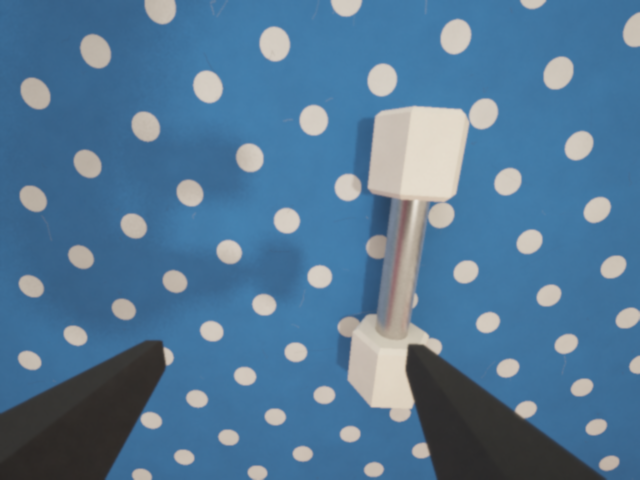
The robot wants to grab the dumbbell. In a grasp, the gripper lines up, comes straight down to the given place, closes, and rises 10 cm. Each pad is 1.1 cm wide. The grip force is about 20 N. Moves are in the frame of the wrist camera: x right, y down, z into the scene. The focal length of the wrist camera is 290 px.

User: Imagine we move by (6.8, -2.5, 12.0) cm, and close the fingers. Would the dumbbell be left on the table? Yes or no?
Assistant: No
